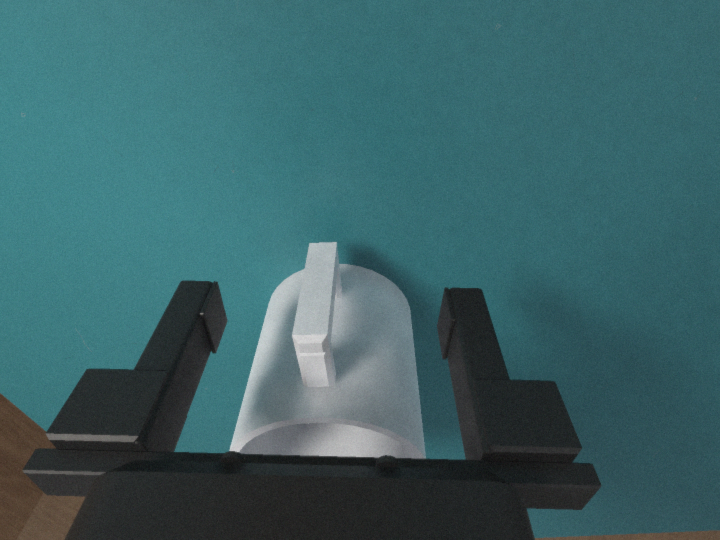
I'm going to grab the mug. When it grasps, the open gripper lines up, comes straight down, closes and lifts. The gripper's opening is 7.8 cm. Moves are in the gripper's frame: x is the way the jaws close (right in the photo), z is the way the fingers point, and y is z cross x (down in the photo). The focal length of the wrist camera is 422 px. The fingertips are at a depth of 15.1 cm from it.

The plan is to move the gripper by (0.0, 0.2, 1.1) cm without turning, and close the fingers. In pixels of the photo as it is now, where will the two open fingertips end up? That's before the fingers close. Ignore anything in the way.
(232, 283) and (436, 289)

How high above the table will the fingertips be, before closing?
4.9 cm

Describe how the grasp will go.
It's held firmly, and lifts cleanly.

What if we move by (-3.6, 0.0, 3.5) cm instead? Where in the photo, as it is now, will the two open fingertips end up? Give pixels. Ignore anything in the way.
(160, 242) and (344, 247)

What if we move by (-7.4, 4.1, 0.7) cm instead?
(74, 354) and (253, 358)
